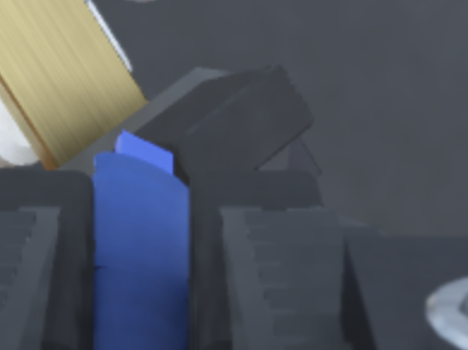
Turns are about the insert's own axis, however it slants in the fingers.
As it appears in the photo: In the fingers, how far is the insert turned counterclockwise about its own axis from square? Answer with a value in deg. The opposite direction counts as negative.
-28
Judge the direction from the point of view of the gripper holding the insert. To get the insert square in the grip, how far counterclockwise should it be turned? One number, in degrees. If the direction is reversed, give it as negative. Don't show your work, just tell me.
28
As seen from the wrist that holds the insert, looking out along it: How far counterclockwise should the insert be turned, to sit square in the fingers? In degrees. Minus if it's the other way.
28
